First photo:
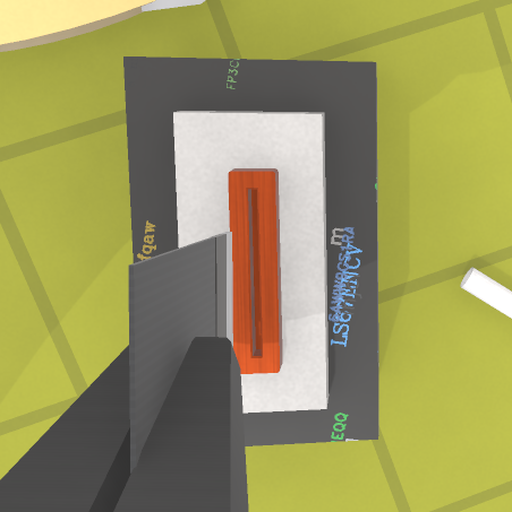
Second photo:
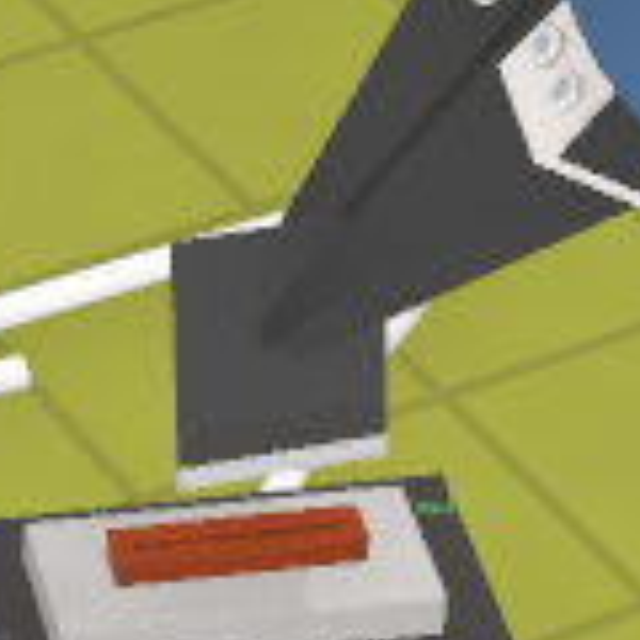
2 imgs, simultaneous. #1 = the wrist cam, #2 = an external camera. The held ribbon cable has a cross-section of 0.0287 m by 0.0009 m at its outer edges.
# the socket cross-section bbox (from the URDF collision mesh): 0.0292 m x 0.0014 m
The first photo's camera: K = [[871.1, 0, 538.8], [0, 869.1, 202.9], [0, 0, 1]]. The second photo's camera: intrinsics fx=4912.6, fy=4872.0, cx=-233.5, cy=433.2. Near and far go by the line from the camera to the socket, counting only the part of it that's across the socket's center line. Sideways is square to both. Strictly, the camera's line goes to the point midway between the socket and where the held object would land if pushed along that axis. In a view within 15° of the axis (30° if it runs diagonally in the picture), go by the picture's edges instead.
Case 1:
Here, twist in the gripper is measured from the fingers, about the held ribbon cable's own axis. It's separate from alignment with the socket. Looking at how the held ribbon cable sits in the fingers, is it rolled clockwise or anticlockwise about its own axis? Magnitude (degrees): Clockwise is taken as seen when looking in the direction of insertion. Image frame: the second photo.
0 deg

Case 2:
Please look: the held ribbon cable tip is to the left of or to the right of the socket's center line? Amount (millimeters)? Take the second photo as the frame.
right, 5 mm

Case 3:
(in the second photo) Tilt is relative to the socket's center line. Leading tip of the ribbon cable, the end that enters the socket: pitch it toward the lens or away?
Toward the lens

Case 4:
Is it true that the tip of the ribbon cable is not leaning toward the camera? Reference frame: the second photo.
Yes

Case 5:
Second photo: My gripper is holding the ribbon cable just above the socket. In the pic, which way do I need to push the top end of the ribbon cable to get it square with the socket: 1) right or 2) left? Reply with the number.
1

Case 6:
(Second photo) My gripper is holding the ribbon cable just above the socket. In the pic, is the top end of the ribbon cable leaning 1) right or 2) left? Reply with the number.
2

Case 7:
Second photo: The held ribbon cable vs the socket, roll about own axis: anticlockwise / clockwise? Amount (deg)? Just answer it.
0 deg

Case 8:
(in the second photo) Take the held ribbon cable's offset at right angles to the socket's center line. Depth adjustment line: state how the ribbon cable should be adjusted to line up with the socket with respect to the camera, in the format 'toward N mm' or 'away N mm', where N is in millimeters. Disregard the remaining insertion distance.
away 1 mm

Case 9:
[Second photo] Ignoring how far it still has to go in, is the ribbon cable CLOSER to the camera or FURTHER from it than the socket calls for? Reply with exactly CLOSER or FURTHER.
CLOSER

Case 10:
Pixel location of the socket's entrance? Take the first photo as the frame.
(254, 274)

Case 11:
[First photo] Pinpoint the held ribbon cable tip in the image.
(229, 322)

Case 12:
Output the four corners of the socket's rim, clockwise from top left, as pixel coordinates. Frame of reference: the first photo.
(247, 189), (256, 189), (261, 356), (252, 356)

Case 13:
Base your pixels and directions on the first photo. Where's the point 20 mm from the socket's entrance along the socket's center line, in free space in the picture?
(235, 304)

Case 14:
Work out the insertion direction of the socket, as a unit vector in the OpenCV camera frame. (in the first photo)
[-0.18, -0.15, 0.97]

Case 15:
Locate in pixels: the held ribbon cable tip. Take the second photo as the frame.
(283, 470)

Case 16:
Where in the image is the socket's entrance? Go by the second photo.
(238, 534)

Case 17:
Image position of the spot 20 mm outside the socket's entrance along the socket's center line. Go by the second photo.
(247, 422)

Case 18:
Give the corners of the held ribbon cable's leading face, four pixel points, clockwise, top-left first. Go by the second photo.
(180, 485), (383, 450), (385, 455), (182, 490)

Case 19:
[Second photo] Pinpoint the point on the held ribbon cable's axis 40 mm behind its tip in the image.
(279, 251)

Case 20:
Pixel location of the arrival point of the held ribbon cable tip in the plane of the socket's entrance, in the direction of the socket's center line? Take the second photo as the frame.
(276, 540)

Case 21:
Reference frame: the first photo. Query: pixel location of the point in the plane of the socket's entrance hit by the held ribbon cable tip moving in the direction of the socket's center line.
(242, 302)
